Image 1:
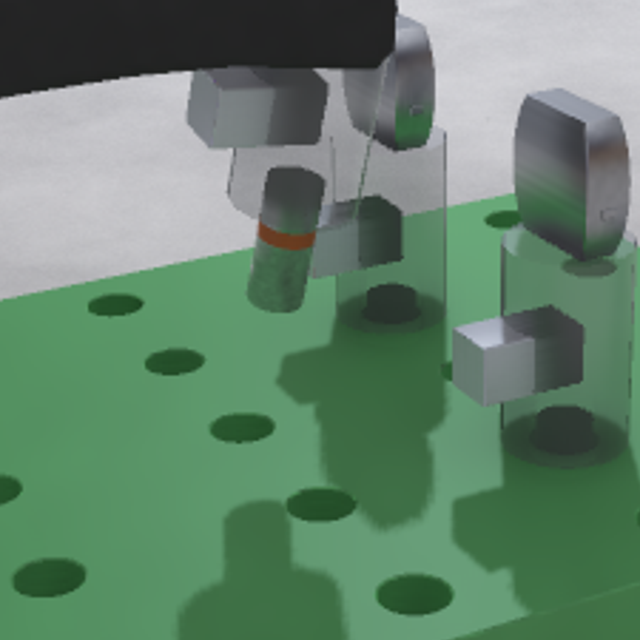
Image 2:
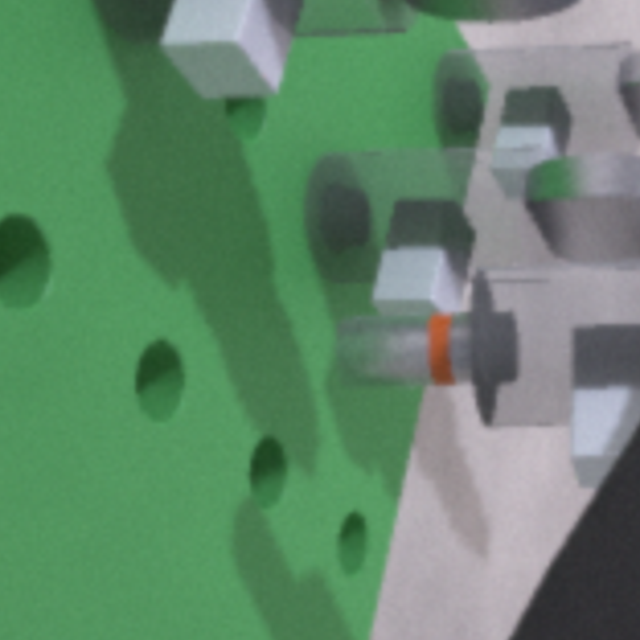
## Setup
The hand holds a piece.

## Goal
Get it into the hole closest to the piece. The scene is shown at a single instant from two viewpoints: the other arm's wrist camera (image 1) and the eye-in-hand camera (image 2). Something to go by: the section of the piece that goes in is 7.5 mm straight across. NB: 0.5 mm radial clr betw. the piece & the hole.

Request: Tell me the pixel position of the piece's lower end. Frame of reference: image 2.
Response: (344, 353)

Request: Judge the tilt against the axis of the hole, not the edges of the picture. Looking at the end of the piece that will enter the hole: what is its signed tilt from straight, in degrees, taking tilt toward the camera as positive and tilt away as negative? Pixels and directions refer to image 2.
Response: 12°

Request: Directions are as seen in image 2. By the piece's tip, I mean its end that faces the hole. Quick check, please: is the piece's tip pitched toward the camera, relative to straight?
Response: Yes

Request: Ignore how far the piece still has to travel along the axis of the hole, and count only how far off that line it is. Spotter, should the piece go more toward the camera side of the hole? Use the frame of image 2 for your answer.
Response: Yes

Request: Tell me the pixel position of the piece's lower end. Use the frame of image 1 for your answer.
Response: (274, 299)

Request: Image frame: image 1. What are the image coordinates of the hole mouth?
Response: (242, 427)

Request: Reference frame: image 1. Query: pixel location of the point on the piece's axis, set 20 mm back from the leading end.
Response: (299, 160)

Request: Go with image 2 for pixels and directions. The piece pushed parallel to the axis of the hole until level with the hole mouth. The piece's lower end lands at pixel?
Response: (184, 353)

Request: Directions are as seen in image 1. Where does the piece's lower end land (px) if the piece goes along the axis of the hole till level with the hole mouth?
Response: (279, 426)

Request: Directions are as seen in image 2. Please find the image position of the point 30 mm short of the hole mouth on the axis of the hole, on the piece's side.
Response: (434, 383)

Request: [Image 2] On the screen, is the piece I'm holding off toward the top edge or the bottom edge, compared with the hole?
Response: top

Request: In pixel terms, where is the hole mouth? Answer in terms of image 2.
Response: (162, 382)

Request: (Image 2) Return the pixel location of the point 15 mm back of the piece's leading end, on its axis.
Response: (490, 347)
